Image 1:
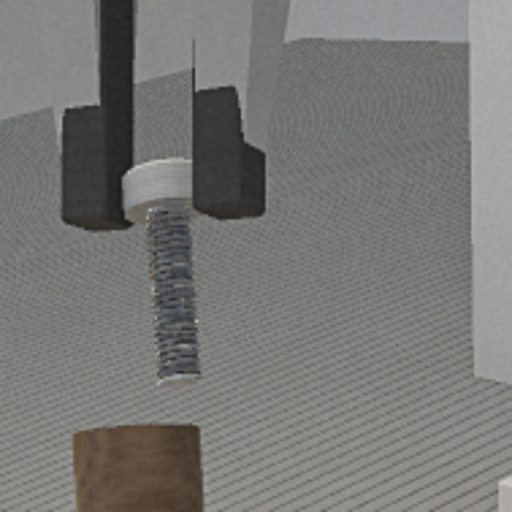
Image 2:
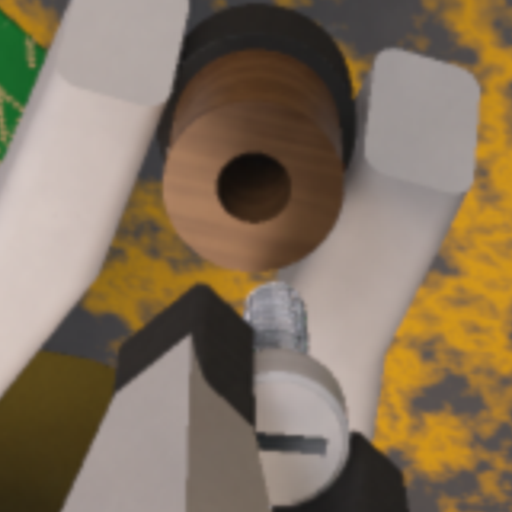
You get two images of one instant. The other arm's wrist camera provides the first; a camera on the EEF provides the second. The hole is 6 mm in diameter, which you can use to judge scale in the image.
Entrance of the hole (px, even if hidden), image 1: (135, 431)
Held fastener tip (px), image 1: (180, 382)
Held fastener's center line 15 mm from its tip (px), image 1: (170, 247)
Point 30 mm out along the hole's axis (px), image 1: (121, 170)
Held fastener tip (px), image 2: (274, 311)
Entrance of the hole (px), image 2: (253, 187)
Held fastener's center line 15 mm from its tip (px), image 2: (276, 389)
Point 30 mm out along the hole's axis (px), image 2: (245, 355)
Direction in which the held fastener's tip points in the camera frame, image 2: [0.01, -0.19, 0.98]
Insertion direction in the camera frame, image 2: [0.02, -0.25, 0.97]
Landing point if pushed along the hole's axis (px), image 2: (275, 289)
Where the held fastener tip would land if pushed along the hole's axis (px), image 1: (182, 421)
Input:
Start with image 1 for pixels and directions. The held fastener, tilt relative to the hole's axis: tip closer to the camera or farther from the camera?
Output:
Closer
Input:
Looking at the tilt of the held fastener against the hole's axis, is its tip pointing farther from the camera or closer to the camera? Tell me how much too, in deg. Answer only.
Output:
3 degrees closer
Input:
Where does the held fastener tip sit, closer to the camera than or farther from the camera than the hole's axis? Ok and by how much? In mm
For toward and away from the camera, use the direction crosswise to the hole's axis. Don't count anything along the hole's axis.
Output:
7 mm closer
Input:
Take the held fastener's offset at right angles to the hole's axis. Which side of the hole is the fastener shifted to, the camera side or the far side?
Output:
The camera side, 7 mm.
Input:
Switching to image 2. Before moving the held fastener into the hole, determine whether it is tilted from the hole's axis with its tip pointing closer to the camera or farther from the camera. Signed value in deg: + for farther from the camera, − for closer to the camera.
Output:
3
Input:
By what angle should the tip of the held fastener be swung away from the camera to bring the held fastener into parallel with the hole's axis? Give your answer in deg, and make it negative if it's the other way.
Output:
-3
